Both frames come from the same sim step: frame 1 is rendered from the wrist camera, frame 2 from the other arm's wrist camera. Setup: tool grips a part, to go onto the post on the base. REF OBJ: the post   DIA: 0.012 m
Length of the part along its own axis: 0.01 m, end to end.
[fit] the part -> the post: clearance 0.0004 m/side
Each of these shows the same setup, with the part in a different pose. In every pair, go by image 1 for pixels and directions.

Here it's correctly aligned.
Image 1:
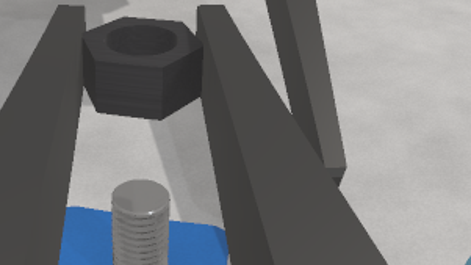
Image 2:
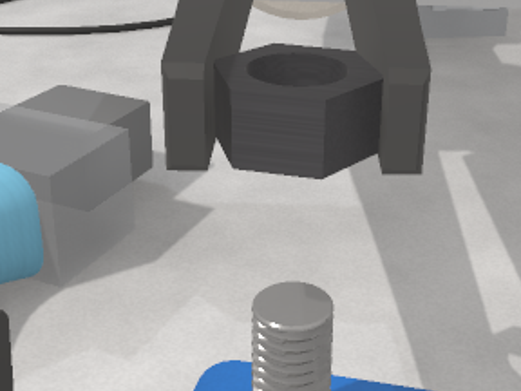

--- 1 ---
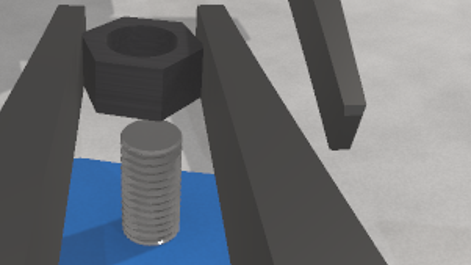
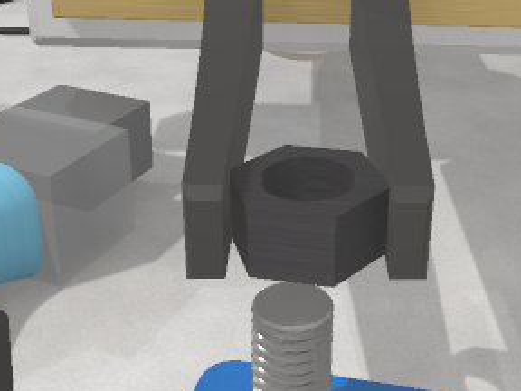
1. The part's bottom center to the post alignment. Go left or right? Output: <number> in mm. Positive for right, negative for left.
2
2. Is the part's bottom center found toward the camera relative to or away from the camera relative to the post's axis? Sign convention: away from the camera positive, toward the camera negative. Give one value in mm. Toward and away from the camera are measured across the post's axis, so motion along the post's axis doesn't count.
0
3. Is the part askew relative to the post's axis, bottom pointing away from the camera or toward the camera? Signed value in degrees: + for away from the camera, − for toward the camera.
-0.5
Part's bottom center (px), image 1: (140, 90)
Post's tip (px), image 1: (151, 134)

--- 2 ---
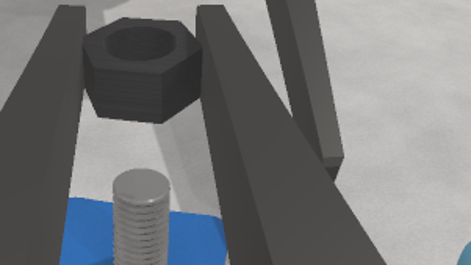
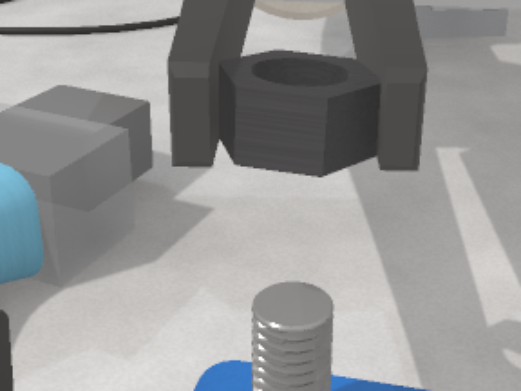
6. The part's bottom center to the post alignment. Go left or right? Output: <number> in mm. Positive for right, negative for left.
0
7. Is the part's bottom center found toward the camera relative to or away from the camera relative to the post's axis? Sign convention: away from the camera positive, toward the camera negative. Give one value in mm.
-2
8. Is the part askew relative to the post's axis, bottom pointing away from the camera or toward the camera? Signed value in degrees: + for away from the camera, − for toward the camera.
3.1
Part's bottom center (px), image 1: (142, 92)
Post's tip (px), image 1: (141, 183)

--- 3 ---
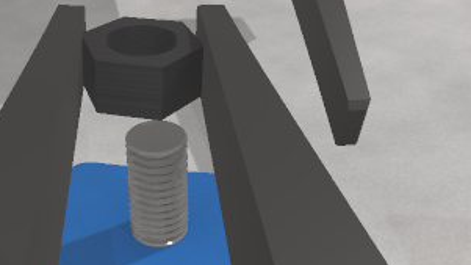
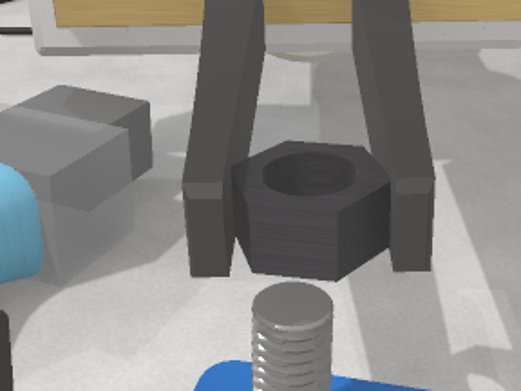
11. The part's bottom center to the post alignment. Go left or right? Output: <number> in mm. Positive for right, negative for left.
2
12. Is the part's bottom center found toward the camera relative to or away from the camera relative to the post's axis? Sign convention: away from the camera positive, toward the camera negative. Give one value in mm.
0
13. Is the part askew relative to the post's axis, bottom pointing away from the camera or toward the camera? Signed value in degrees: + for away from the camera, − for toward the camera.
-0.7
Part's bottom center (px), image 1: (141, 90)
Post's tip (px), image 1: (156, 135)
